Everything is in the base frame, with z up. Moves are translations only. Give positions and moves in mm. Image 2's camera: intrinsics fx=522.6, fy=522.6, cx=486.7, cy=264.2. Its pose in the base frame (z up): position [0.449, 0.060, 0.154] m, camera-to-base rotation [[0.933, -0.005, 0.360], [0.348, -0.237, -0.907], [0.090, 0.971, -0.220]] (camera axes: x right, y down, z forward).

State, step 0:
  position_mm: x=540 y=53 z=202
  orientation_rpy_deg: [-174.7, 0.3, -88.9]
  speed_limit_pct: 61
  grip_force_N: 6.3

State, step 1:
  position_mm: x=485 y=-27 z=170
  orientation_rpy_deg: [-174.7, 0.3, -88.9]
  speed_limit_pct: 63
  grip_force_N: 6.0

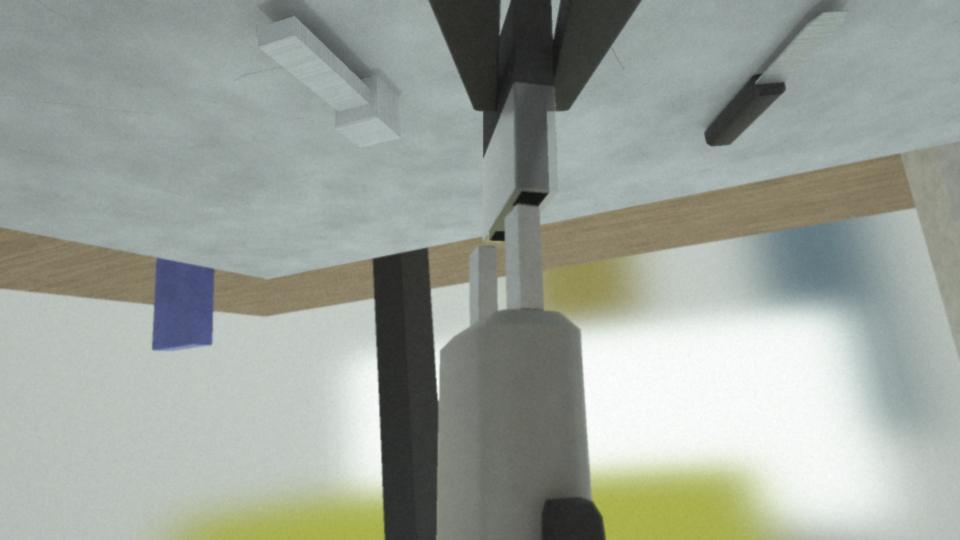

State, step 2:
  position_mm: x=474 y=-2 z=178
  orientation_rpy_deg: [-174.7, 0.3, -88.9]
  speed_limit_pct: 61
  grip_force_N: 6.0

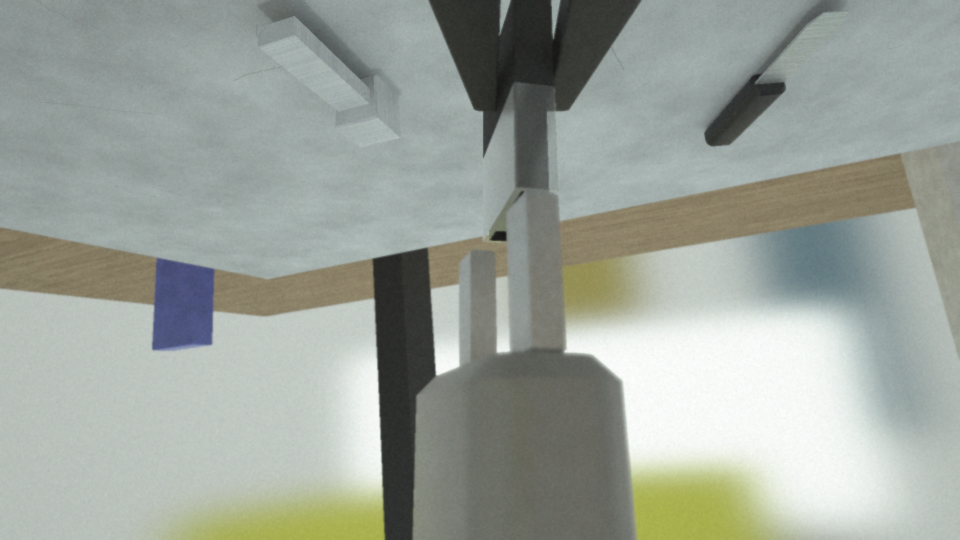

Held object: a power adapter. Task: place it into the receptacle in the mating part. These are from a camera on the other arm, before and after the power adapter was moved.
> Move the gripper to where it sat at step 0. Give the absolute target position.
x=540 y=53 z=202
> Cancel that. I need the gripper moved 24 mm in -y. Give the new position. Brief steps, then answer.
Now at x=474 y=-2 z=178
Move by x=0 y=-24 z=0
x: 474 + 0 = 474
y: -2 - 24 = -26
z: 178 + 0 = 178
Answer: x=474 y=-26 z=178
